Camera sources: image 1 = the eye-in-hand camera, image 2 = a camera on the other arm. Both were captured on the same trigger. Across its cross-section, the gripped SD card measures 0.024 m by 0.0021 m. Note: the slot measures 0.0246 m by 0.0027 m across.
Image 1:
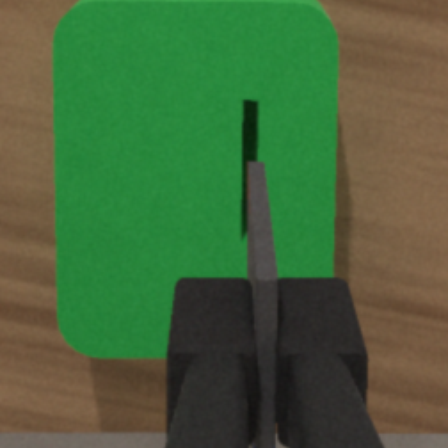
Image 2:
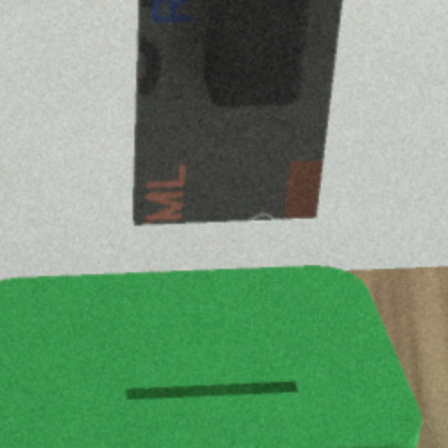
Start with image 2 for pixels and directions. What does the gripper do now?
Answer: It's lined up and straight, so push it straight in.
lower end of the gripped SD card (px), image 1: [255, 247]
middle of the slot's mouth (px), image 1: [249, 172]
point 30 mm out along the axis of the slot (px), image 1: [255, 253]
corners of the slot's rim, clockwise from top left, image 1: [242, 99], [258, 100], [256, 242], [240, 242]
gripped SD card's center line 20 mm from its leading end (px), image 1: [260, 327]
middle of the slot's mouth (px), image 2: [211, 390]
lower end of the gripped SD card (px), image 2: [224, 218]
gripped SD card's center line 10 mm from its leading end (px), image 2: [229, 148]
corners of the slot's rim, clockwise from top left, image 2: [124, 388], [294, 381], [298, 392], [127, 399]
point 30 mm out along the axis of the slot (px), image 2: [226, 204]
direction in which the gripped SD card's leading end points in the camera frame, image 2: [0.00, 0.76, 0.64]
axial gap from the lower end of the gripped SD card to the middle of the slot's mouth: 27.9 mm
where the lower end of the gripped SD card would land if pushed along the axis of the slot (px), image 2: [210, 390]
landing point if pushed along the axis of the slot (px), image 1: [249, 172]
